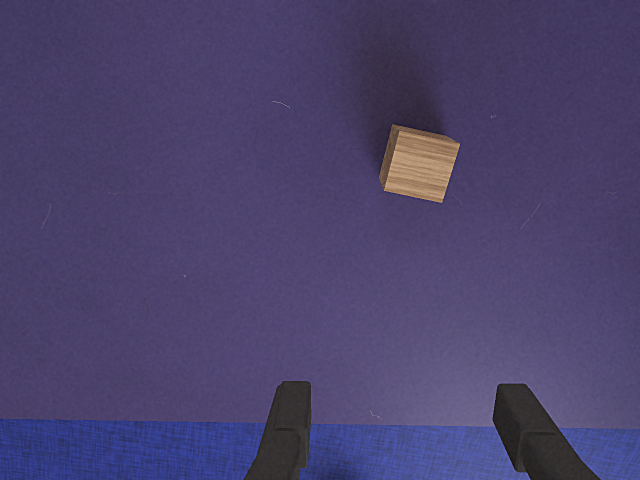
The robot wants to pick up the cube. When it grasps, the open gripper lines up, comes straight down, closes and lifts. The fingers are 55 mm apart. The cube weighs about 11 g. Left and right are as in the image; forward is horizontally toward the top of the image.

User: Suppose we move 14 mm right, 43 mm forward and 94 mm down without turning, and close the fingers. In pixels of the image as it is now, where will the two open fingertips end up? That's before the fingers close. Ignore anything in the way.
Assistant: [350, 190] and [470, 189]

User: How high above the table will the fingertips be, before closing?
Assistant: 13 mm

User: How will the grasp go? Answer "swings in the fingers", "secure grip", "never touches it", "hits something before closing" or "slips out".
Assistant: secure grip

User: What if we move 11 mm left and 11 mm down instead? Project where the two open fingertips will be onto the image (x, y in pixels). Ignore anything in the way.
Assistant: [278, 375] and [447, 377]

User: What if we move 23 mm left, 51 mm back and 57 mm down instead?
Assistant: [269, 406] and [388, 407]

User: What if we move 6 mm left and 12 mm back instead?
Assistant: [293, 430] and [470, 433]

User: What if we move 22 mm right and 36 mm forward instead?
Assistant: [390, 293] and [594, 295]

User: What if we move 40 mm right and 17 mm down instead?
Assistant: [431, 369] and [598, 371]
